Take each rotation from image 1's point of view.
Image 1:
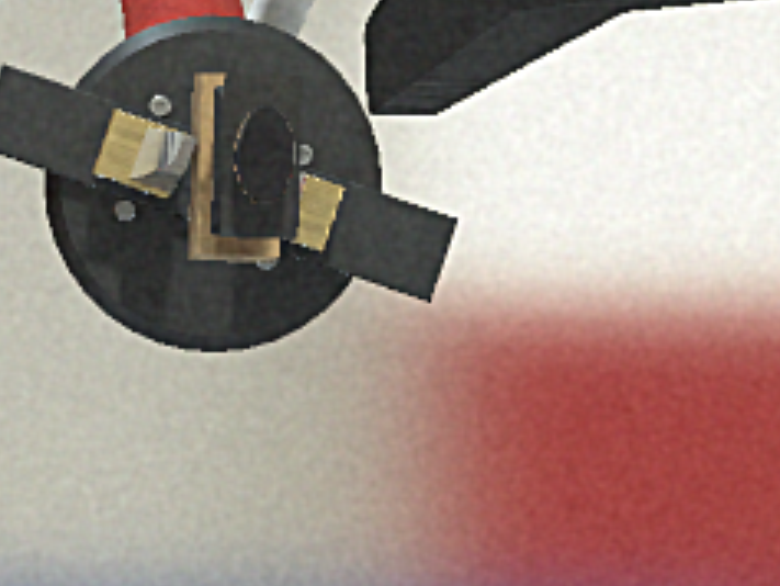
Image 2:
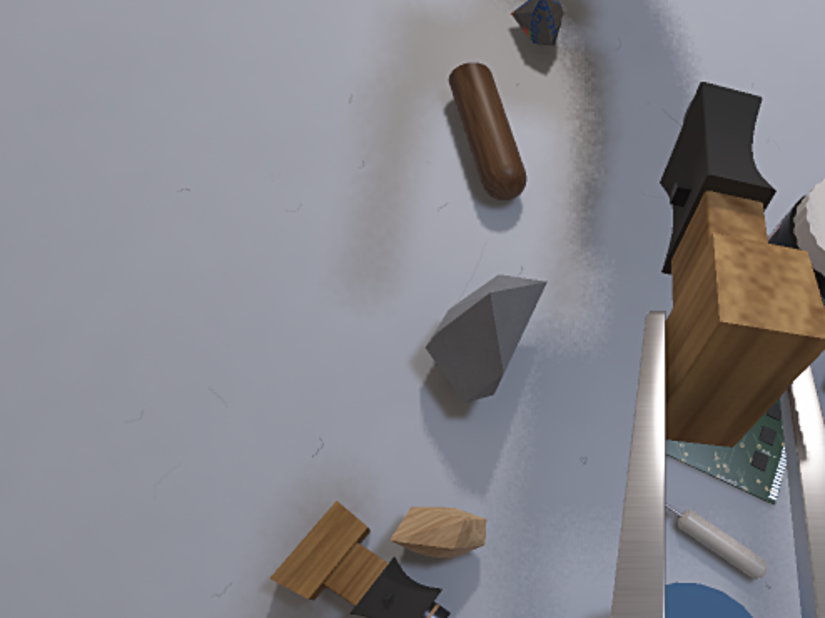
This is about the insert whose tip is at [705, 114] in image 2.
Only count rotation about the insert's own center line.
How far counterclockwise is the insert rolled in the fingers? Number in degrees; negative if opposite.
+17.1
